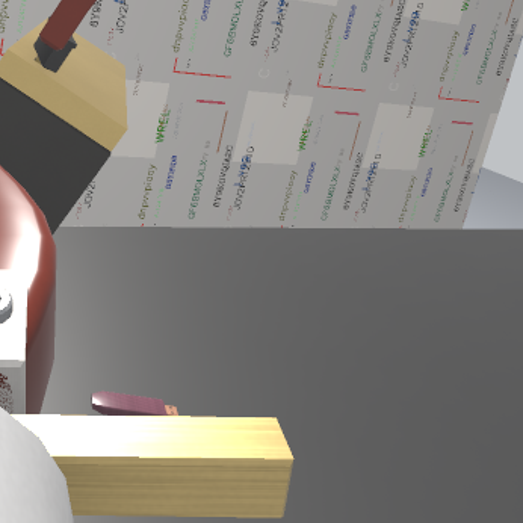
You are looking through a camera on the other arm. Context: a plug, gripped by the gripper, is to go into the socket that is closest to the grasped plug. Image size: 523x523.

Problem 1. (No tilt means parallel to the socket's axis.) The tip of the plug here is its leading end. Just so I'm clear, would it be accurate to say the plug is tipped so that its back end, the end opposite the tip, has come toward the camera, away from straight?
Yes
